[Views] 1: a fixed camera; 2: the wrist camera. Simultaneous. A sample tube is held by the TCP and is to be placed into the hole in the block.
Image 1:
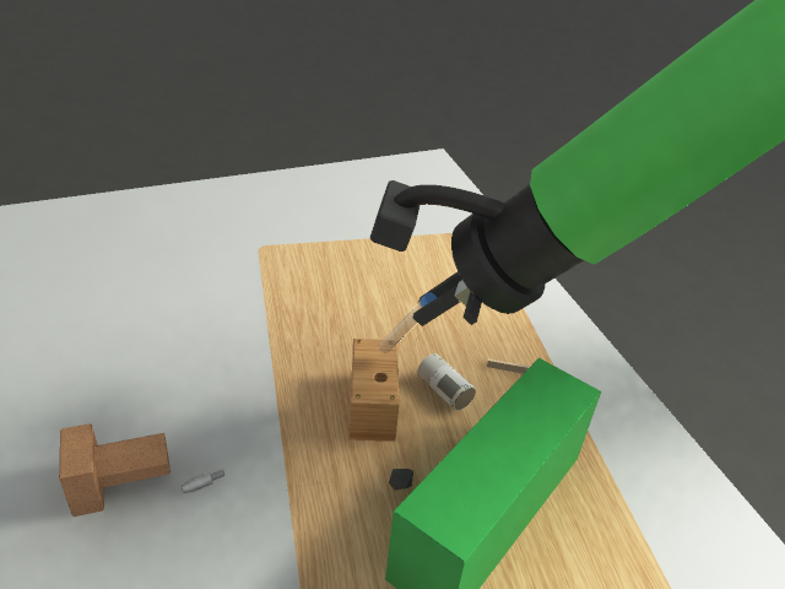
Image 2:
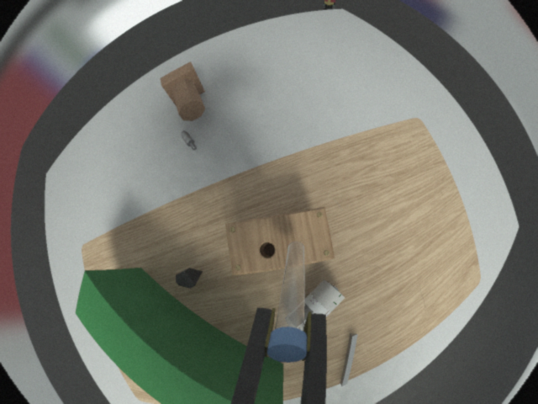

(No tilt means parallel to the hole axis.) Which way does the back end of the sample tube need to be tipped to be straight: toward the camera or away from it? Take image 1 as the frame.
The back end needs to be tipped away from the camera.
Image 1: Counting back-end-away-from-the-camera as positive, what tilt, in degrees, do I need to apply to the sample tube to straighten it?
9 degrees
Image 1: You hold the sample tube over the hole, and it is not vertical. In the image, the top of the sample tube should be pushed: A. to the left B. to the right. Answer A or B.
A
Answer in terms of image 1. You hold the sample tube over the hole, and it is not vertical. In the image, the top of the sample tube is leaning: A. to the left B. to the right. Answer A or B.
B
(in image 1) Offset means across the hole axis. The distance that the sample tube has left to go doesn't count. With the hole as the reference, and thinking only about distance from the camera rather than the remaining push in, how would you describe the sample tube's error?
Further from the camera than the target
